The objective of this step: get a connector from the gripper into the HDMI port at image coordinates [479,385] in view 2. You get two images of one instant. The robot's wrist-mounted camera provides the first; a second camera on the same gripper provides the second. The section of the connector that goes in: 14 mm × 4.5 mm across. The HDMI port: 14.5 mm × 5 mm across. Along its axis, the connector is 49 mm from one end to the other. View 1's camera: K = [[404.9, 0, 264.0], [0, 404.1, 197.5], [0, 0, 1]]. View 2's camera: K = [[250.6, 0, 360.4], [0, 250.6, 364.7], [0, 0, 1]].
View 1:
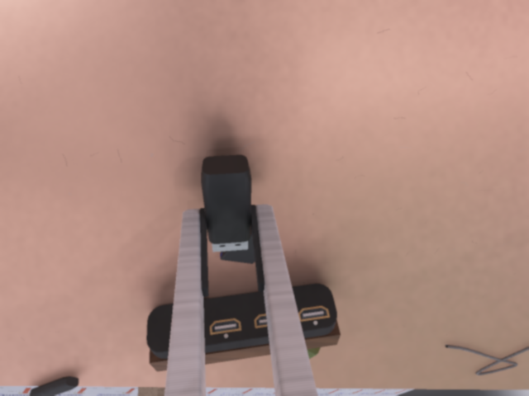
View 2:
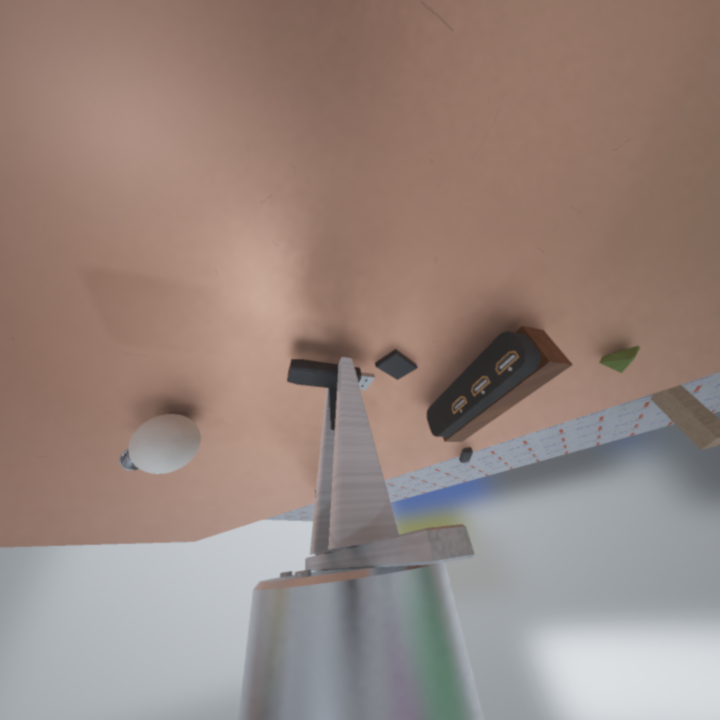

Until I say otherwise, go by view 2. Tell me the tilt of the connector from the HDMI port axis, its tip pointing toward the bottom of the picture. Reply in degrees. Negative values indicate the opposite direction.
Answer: +3
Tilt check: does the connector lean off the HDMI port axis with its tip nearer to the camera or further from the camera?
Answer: Further
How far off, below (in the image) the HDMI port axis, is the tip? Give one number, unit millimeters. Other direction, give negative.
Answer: +3
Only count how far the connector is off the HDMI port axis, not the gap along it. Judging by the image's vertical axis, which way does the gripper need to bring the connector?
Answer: Up
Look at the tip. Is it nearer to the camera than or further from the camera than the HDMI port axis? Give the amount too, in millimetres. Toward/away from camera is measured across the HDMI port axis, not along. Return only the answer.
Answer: 15 mm further
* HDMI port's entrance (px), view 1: (269, 319)
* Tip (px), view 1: (230, 246)
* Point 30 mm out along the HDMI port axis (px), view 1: (268, 296)
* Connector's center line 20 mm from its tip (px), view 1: (228, 217)
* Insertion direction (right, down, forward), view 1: [0.03, 0.60, 0.80]
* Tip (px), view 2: (370, 381)
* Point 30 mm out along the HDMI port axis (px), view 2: (440, 381)
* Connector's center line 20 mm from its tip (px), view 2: (339, 377)
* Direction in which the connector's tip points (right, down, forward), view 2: [0.93, 0.14, 0.35]
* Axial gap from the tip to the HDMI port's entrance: 70 mm
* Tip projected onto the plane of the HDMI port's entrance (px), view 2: (463, 388)
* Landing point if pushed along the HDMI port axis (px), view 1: (242, 311)
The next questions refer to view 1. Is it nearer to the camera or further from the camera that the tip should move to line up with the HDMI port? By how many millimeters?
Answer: 7 mm nearer
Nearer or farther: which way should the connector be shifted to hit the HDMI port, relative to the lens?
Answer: Nearer
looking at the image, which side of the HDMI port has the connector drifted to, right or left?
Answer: left
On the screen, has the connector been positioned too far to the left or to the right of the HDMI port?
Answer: It has been positioned too far to the left.
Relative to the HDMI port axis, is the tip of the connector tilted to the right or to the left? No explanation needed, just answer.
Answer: Left
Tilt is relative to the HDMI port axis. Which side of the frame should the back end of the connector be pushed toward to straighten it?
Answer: Left
